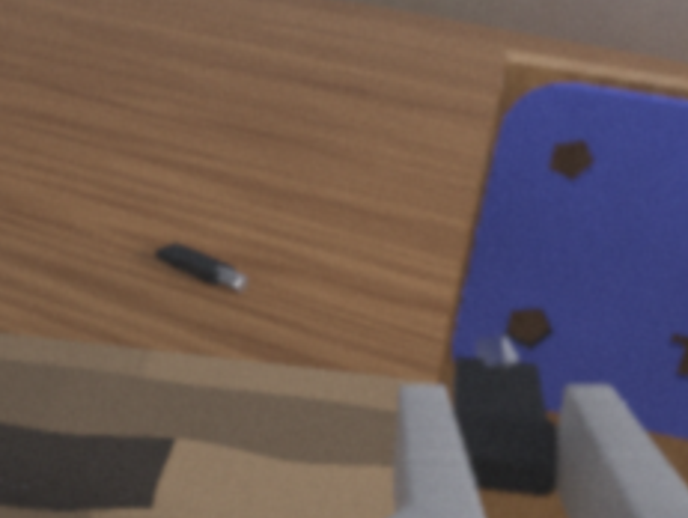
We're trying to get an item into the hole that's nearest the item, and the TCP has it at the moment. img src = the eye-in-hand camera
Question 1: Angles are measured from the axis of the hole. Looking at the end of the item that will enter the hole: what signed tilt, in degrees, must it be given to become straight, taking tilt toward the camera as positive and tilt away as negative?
5°

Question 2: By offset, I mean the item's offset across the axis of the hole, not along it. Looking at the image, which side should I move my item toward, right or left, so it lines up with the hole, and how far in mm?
Right, 6 mm

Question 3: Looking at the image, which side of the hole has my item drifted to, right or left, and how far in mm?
Left, 6 mm

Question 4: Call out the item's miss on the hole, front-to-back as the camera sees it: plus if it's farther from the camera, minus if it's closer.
-2 mm

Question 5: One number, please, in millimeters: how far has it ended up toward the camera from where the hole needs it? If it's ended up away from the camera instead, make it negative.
+2 mm

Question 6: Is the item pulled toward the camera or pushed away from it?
pulled
